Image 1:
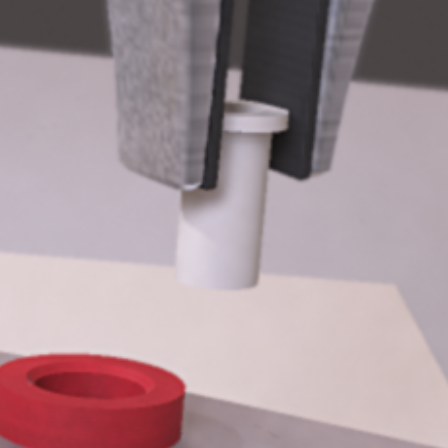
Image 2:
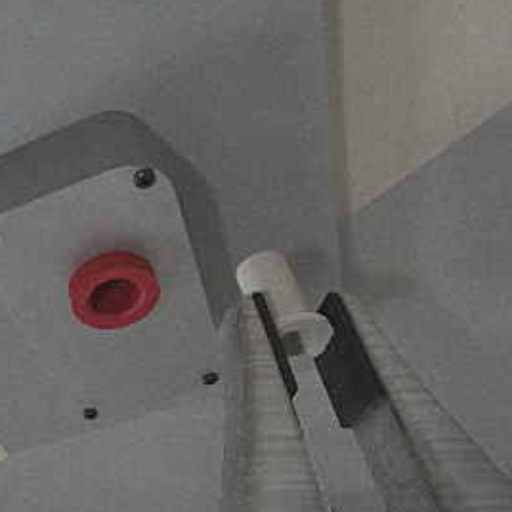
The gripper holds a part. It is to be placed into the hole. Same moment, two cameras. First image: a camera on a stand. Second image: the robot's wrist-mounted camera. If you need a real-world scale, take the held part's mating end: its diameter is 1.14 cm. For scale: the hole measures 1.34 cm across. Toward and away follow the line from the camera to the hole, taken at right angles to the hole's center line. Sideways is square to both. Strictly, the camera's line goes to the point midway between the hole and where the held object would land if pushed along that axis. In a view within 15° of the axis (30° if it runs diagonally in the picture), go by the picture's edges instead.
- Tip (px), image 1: (216, 279)
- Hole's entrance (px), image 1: (90, 379)
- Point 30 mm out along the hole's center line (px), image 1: (111, 134)
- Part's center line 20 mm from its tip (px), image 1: (228, 135)
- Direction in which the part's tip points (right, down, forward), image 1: [-0.10, 0.97, 0.21]
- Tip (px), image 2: (260, 269)
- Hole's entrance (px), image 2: (115, 299)
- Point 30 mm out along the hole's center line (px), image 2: (139, 390)
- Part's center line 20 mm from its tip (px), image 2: (289, 330)
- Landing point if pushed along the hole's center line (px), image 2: (252, 252)
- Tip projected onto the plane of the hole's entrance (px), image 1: (212, 324)

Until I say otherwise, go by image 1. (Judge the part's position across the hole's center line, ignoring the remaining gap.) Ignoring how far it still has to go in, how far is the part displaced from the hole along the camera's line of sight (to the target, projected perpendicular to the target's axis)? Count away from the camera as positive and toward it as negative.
+31.4 mm

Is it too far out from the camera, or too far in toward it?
Too far out from the camera, 31.4 mm.

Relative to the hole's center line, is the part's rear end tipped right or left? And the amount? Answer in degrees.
Left, 1 degree
